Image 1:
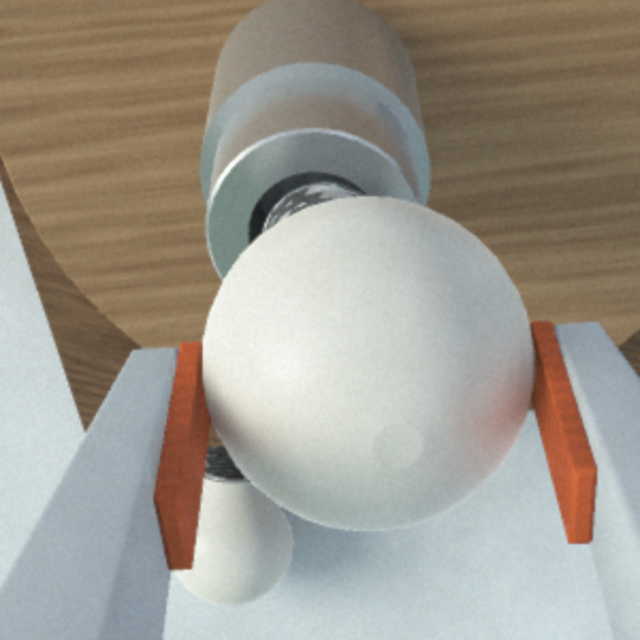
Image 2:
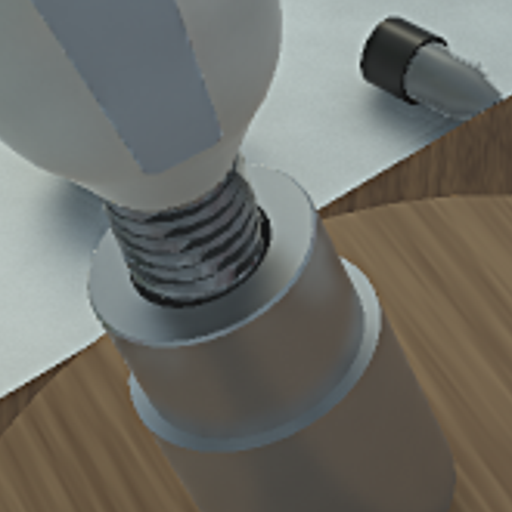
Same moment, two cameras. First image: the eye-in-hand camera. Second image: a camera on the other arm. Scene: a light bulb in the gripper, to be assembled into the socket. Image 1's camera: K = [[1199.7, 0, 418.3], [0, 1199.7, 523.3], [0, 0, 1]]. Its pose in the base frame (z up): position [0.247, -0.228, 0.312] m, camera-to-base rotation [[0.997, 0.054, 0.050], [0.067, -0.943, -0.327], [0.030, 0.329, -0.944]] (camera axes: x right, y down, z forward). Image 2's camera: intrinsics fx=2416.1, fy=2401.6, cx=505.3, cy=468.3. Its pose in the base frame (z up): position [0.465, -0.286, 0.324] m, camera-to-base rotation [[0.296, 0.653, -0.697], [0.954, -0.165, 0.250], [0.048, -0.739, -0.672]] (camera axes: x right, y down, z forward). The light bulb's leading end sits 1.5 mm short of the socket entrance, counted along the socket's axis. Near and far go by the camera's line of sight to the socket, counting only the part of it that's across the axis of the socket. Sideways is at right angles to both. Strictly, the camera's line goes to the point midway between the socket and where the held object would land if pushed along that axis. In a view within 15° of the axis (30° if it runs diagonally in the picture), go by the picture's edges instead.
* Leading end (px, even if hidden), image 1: (323, 242)
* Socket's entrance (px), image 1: (316, 236)
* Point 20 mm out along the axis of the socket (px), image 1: (316, 313)
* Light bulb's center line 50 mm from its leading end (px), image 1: (389, 422)
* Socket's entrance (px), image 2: (200, 250)
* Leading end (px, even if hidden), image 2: (196, 247)
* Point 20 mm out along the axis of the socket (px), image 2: (134, 132)
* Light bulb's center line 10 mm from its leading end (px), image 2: (176, 192)
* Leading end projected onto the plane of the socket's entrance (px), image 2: (201, 255)
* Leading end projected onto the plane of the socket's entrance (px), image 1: (323, 237)
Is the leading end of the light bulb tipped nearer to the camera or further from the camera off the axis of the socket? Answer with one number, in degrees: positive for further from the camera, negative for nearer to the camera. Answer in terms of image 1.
7
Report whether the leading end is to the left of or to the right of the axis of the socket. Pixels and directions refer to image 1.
Right
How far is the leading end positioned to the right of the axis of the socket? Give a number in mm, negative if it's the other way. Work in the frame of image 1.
1.0
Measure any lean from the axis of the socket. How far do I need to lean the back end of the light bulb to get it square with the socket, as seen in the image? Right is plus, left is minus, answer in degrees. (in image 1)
-7°
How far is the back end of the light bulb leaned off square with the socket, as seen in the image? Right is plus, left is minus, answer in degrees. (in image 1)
7°
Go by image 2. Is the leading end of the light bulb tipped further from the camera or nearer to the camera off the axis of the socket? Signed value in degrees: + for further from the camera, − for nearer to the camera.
8
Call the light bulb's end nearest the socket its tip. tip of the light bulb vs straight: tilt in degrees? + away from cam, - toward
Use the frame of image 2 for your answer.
+8°
